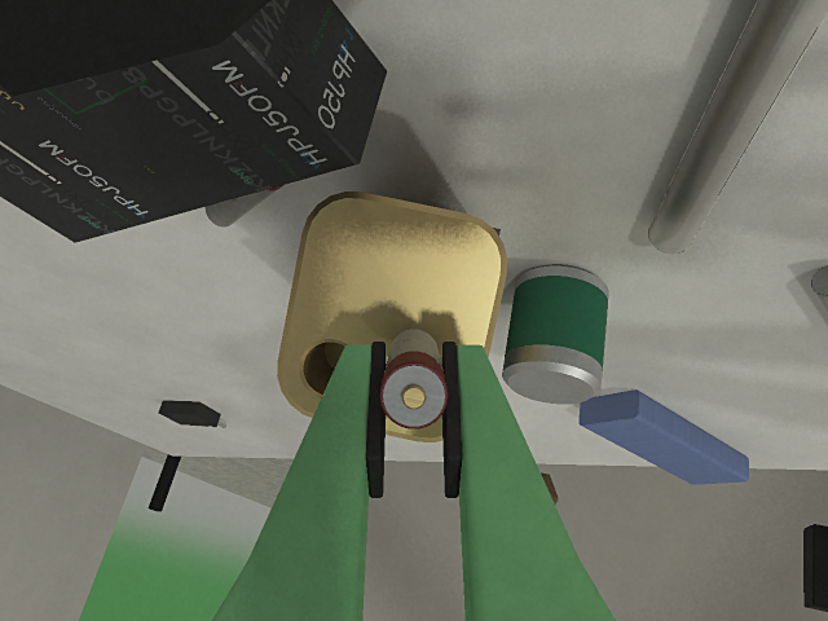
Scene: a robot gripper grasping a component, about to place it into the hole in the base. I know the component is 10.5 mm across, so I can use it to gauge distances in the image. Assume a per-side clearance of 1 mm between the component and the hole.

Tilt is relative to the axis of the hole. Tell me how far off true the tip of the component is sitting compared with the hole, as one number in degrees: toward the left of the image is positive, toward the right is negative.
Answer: 3°
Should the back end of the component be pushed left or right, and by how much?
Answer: Left, 3°
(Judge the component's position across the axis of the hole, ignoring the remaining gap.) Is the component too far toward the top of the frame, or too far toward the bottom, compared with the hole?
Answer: Too far toward the top
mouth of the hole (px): [329, 369]
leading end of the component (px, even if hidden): [414, 352]
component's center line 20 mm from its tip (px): [414, 368]
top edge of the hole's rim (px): [329, 342]
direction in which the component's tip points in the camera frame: [0.00, -0.09, 1.00]
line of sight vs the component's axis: 9°
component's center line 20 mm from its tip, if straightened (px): [409, 369]
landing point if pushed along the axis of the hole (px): [415, 349]
